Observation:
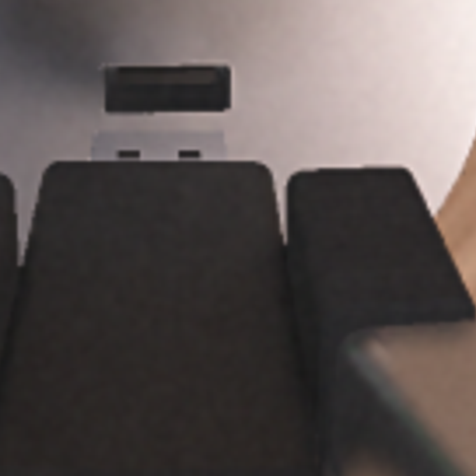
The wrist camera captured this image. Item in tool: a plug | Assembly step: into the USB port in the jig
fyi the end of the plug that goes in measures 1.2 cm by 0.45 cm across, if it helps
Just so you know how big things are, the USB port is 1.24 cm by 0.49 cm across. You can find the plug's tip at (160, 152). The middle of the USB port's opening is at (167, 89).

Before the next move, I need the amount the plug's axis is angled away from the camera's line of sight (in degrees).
24°
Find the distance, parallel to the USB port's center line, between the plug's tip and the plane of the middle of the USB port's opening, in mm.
9 mm
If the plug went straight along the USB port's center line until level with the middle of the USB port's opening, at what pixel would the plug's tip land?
(158, 115)
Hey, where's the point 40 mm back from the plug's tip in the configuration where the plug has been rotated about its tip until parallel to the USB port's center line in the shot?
(171, 403)
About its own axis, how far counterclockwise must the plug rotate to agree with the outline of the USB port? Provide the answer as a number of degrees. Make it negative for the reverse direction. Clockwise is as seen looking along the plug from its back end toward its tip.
1
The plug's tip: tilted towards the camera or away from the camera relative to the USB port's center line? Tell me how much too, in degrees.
0°
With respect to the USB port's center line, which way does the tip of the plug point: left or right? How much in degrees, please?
right, 2°
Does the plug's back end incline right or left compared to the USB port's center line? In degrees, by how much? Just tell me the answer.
left, 2°
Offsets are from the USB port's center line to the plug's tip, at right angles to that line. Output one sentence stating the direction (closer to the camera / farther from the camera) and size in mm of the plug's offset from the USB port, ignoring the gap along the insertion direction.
The plug is 3 mm farther from the camera.
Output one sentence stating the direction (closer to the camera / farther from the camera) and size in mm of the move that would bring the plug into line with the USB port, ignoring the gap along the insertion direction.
Move it 3 mm closer to the camera.
